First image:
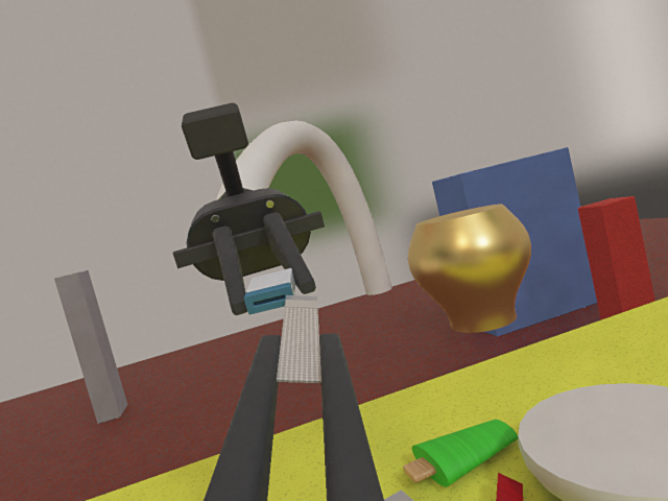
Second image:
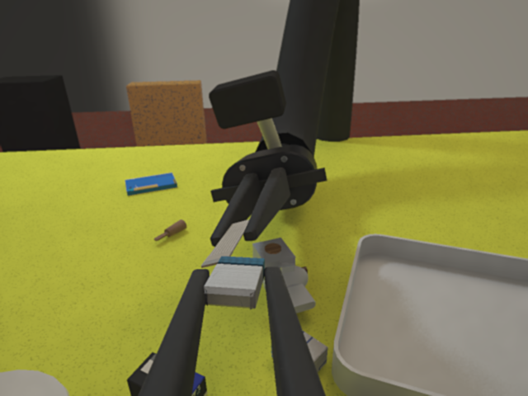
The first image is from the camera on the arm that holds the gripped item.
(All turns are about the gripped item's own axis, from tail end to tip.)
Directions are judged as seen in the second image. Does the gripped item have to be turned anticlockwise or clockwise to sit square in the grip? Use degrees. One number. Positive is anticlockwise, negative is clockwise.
-4
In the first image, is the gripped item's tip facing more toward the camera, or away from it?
away
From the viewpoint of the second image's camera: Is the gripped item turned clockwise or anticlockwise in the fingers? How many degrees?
4° anticlockwise
